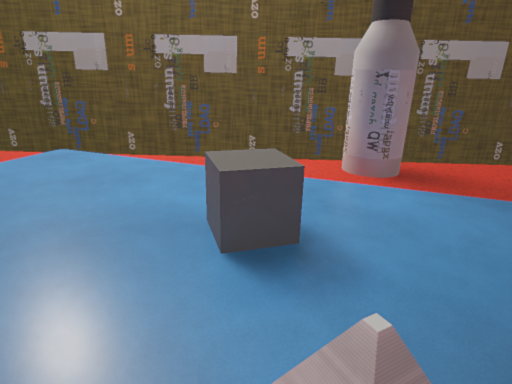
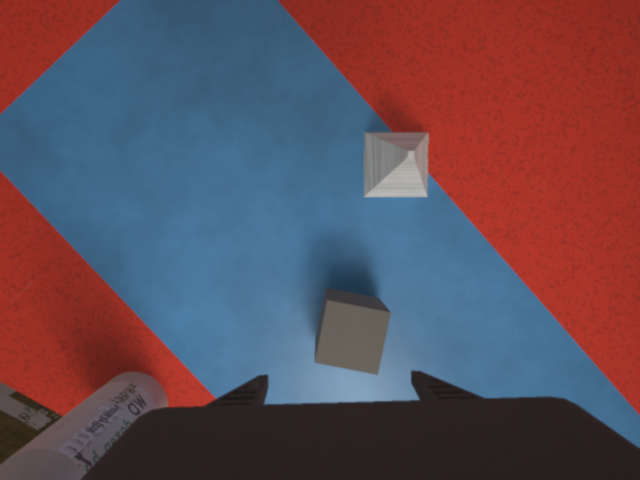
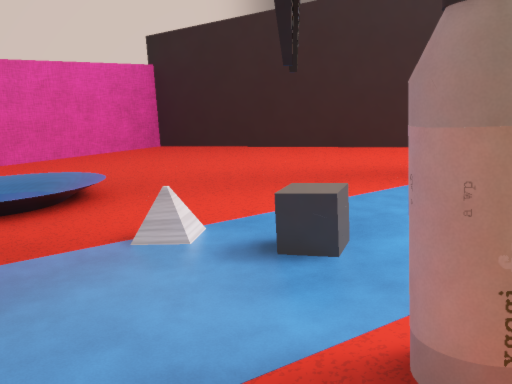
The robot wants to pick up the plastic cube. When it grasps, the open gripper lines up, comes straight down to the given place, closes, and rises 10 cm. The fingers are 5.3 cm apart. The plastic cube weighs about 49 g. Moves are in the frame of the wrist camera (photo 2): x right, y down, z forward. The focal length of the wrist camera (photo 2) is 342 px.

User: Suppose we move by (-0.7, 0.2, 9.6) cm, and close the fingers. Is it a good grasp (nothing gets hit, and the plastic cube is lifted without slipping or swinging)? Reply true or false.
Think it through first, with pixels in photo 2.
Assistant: Open fingertips: (279, 323) and (360, 321)
Their height above the table: 1.4 cm
Way in: a finger hits the plastic cube at (365, 329).
Answer: false

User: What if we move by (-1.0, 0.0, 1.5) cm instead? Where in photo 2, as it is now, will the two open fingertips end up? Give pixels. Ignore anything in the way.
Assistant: (249, 365) and (376, 362)

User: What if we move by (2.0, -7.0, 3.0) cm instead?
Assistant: (322, 202) and (437, 199)

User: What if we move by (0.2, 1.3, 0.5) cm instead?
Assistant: (274, 409) and (411, 405)

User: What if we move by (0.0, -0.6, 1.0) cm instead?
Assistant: (272, 356) and (404, 353)

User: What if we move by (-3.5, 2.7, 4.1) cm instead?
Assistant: (209, 401) and (317, 398)

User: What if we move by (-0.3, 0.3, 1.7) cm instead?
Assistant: (266, 370) and (392, 367)

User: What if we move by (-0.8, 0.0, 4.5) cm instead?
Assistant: (265, 343) and (370, 340)
